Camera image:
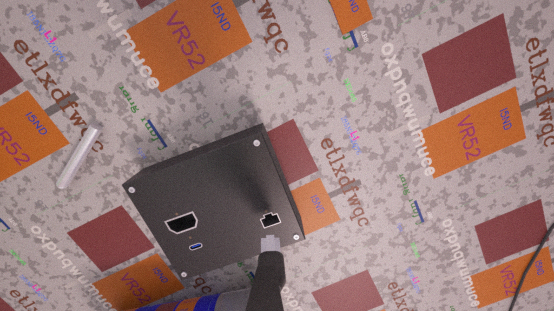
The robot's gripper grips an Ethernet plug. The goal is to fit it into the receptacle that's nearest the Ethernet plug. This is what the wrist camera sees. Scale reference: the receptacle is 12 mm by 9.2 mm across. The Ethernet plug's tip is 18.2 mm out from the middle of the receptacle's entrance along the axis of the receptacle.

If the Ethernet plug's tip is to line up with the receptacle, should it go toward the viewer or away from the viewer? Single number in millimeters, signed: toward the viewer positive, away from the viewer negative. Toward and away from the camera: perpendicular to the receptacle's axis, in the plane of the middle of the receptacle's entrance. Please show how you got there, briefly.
Leading end at (270, 241), receptacle at (270, 220)
Gap along the axis ≈ 18.2 mm
Pushed straight in, it lands at (270, 225)
Its miss has a component of 4.9 px away from the viewer
Scale that way ≈ 1.23 px/mm
Offset = 4.9 / 1.23 = 4.0 mm
So: 4.0
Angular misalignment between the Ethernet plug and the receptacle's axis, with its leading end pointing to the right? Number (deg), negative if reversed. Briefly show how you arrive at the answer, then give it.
Leading end at (270, 241)
10 mm back along its center line: (270, 252)
If it were straight, that would be at (270, 252)
The difference has a component of 0.5 px to the right
At about 1.65 px/mm, that's 0.5 / 1.65 = 0.3 mm
Its tail end leans asin(0.3 / 10) = 2° that way, so its leading end points to the left
So: -2
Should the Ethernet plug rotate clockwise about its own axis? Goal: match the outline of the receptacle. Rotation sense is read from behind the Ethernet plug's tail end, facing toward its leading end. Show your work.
Across its leading end, its midline runs from (261, 242) to (279, 241)
Matched to the receptacle, that would run from (261, 244) to (278, 238)
So it's rolled about 21° clockwise
So: no
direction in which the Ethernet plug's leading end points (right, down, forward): [-0.05, -0.36, 0.93]
